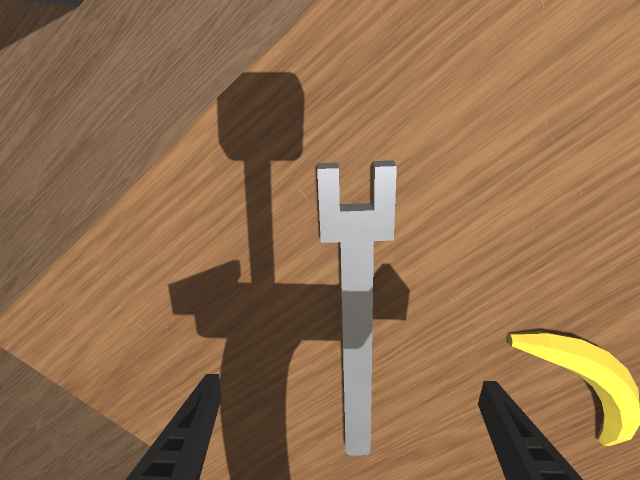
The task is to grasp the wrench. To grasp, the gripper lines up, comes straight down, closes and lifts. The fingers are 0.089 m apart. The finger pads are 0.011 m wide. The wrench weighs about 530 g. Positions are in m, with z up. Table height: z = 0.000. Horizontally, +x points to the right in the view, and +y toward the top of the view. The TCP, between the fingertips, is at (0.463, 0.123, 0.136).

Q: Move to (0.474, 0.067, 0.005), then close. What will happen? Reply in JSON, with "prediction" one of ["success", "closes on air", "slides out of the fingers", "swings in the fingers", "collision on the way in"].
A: {"prediction": "success"}

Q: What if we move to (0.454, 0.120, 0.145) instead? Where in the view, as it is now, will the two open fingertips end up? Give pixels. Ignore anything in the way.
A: (186, 415) and (458, 422)

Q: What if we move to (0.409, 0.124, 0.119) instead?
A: (90, 347) and (323, 353)

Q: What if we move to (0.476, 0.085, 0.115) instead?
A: (270, 415) and (479, 420)

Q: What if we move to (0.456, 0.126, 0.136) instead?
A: (197, 379) and (459, 386)
